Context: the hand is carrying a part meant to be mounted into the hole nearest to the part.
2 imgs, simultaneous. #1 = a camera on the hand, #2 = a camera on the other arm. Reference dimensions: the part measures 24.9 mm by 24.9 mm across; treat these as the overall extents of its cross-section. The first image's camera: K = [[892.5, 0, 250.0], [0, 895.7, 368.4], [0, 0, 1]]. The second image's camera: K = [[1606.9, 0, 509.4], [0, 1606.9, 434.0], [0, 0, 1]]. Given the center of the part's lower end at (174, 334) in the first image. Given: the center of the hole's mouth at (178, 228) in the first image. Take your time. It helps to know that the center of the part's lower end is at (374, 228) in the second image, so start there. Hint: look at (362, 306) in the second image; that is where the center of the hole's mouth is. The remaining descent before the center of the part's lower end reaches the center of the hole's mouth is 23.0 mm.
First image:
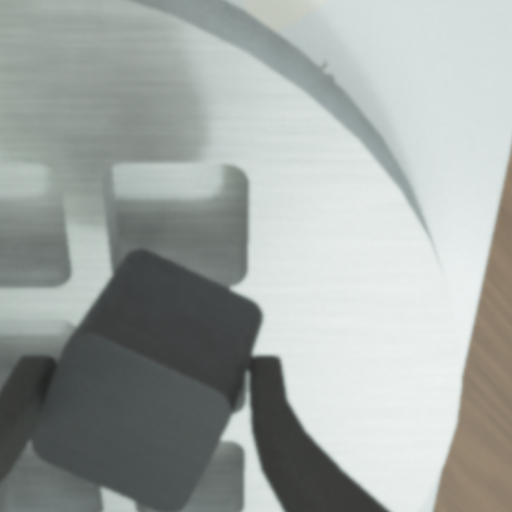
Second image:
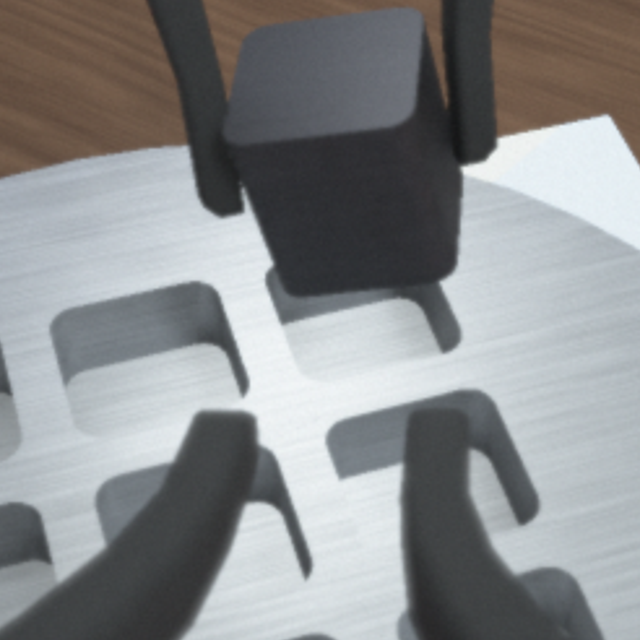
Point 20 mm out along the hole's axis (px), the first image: (173, 291)
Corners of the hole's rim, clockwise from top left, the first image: (100, 163), (250, 163), (248, 288), (112, 288)
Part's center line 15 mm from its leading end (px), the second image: (348, 146)
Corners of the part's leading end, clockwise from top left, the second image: (298, 180), (465, 160), (456, 281), (278, 300)
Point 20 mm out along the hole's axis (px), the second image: (360, 213)
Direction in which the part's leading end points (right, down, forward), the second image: [0.17, 0.64, 0.75]
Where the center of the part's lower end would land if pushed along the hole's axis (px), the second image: (375, 336)
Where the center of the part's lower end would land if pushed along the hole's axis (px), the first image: (180, 259)

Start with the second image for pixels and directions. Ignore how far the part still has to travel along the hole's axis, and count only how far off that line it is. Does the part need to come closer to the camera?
No.

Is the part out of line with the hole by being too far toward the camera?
Yes

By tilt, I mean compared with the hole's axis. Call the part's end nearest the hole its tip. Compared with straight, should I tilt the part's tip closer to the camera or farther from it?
Farther from the camera.

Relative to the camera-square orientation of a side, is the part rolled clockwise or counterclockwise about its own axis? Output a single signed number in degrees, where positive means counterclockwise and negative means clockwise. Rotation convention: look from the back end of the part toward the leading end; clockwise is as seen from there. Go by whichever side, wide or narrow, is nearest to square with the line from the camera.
-17

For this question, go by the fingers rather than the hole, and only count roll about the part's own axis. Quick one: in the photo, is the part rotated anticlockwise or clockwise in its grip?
It's rotated clockwise in its grip.

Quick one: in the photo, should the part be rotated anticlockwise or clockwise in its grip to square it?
It should be rotated anticlockwise in its grip.

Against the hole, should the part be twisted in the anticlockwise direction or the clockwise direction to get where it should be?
anticlockwise

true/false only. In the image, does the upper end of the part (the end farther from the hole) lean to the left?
true

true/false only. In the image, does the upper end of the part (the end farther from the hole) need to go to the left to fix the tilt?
false
